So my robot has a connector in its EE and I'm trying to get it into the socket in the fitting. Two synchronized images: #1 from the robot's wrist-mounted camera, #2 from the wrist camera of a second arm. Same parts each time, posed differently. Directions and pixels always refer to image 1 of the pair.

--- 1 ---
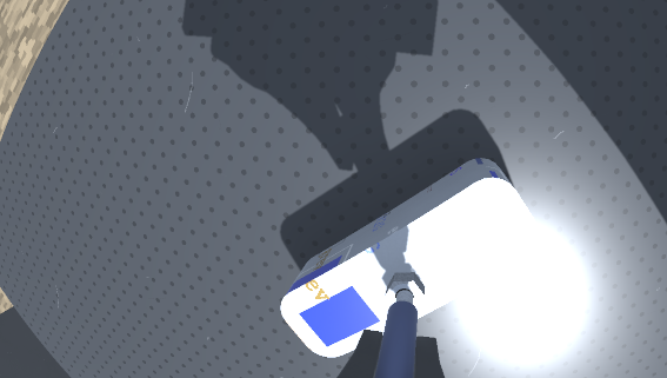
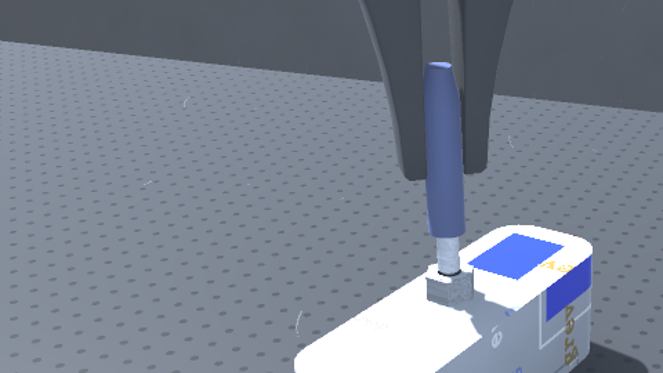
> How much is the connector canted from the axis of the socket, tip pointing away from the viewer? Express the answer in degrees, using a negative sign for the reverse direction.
0.0

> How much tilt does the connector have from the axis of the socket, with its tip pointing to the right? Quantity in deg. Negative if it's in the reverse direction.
0.1

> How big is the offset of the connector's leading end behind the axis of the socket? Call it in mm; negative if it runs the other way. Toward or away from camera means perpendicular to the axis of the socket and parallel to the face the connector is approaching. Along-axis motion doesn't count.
0
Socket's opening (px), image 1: [404, 296]

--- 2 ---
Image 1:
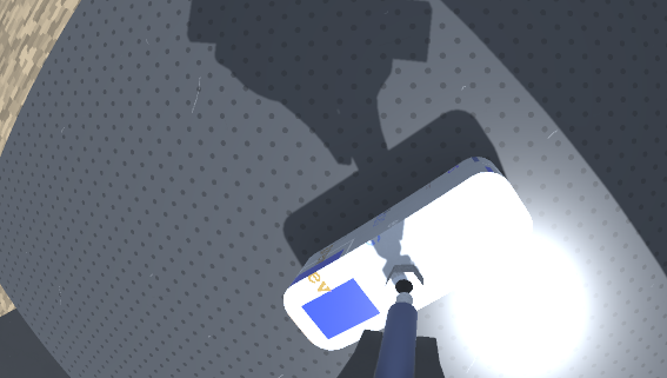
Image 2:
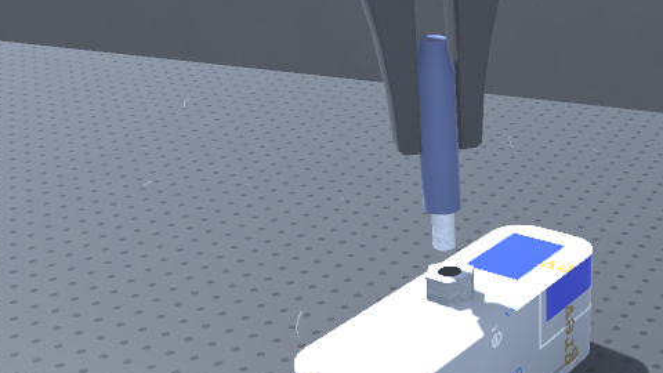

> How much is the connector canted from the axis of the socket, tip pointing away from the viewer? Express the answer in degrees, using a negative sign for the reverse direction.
0.0

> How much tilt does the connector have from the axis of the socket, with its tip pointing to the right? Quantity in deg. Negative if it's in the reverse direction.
0.0

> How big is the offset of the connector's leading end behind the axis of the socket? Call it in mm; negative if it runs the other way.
1
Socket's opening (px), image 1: [404, 287]

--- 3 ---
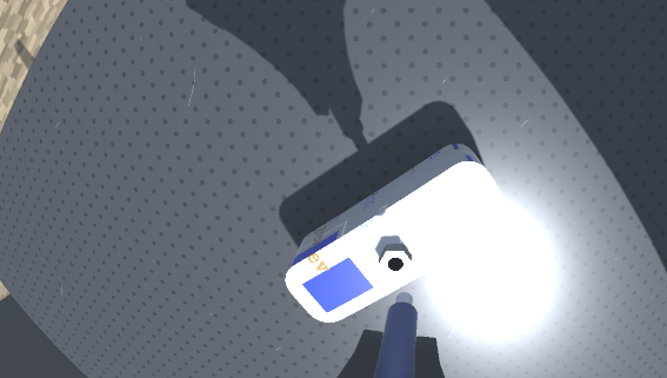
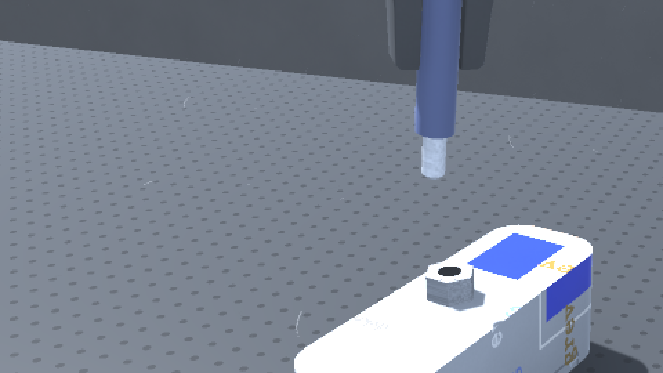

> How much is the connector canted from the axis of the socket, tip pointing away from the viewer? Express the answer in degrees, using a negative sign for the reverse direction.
4.7

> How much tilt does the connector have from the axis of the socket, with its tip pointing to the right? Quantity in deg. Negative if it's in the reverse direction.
4.3

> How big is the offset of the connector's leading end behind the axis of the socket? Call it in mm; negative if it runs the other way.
-1
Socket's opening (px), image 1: [395, 264]

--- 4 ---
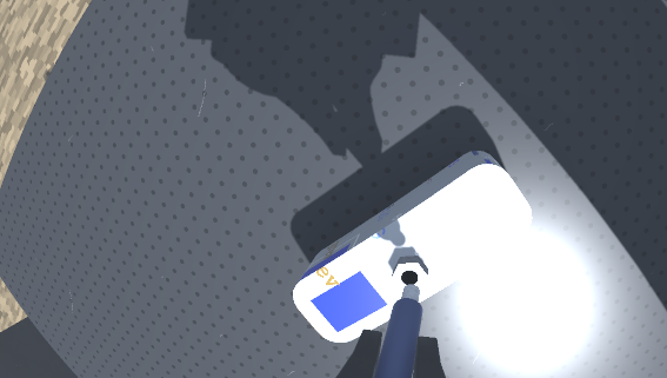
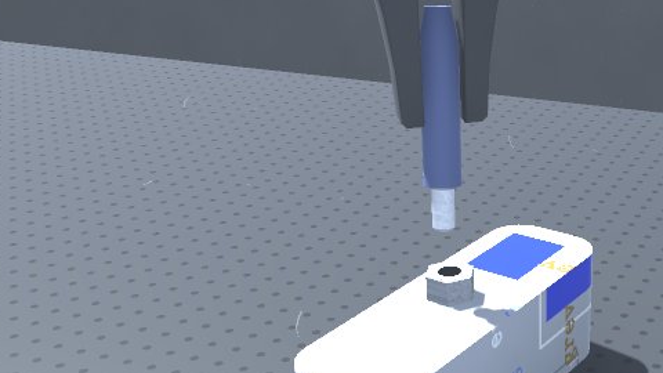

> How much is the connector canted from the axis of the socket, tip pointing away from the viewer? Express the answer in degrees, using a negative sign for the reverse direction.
-8.5

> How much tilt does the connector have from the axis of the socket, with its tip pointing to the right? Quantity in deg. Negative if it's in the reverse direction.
3.4

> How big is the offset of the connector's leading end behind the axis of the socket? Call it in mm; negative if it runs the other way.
-1
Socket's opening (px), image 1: [409, 277]
